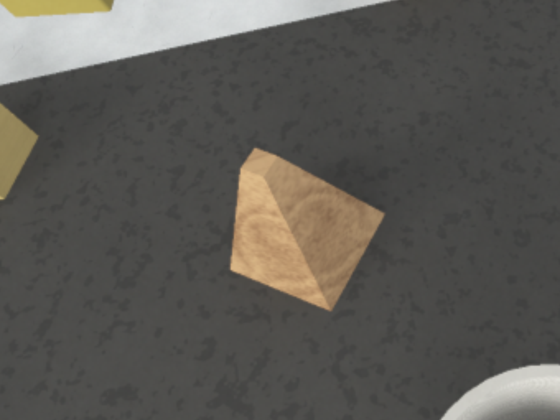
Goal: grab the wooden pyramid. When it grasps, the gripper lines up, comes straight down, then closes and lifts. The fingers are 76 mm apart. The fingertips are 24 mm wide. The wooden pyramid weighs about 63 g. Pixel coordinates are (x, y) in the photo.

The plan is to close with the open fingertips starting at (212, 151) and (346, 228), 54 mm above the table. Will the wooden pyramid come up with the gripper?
Yes.
